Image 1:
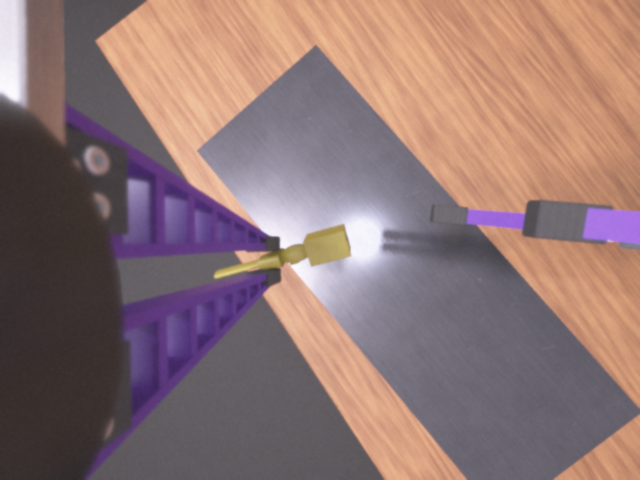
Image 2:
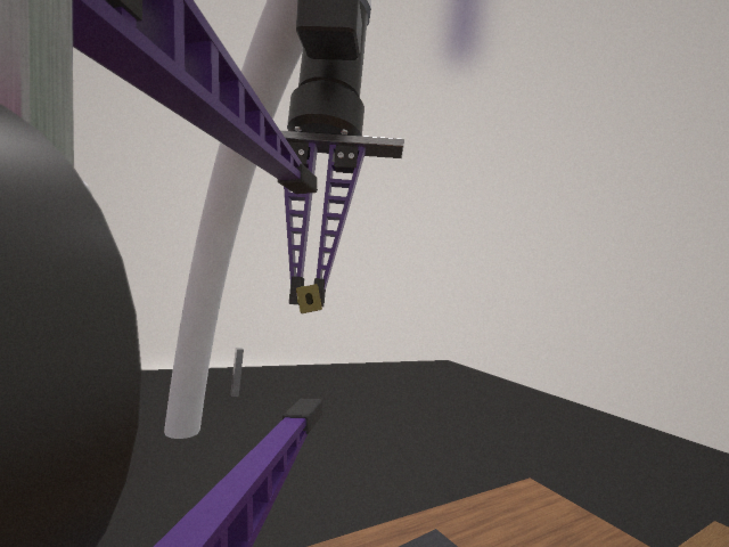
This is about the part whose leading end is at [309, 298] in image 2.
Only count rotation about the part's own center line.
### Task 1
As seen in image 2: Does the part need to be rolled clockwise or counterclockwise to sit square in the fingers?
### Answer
clockwise

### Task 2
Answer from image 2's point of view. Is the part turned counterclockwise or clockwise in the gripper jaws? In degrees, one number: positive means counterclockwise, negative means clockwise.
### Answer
17

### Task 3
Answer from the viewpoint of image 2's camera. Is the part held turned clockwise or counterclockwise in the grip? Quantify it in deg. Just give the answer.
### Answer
counterclockwise, 17°

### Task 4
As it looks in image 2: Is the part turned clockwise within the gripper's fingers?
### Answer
no
